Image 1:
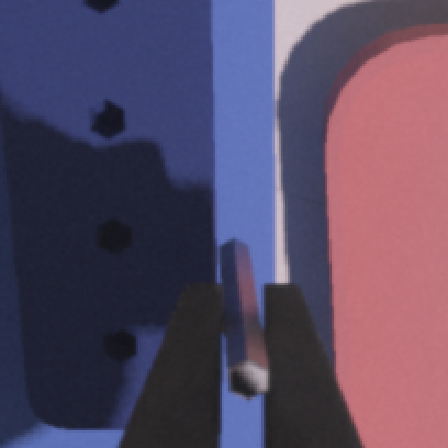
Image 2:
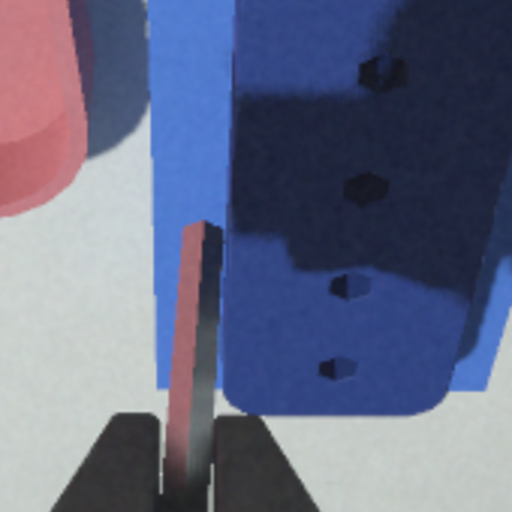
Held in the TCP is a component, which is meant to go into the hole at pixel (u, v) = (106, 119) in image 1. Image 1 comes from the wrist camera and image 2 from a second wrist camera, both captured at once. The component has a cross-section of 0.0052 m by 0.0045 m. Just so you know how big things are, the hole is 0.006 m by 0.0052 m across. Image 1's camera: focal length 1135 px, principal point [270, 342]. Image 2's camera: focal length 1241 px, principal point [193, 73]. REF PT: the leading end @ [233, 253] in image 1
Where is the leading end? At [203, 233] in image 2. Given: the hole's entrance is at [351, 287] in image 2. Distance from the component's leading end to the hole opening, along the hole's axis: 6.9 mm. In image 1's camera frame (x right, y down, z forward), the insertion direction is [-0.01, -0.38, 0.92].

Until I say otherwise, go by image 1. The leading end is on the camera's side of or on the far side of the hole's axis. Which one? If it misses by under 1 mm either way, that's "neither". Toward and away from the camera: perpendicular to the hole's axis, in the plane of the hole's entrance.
Far side
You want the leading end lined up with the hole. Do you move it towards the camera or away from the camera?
Towards
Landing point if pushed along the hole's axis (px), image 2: [203, 186]
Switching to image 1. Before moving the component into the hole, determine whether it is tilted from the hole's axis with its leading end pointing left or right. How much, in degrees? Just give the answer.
3 degrees left
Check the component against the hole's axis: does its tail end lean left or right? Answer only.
Right
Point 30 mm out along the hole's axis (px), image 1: [76, 168]
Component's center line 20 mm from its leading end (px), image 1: [239, 299]
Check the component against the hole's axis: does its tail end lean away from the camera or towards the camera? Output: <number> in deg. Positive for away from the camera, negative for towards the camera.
-1
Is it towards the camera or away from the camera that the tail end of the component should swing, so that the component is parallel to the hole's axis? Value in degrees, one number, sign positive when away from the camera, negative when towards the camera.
1
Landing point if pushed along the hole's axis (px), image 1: [234, 239]
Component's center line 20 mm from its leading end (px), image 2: [192, 388]
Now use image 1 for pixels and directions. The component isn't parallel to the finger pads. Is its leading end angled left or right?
Left
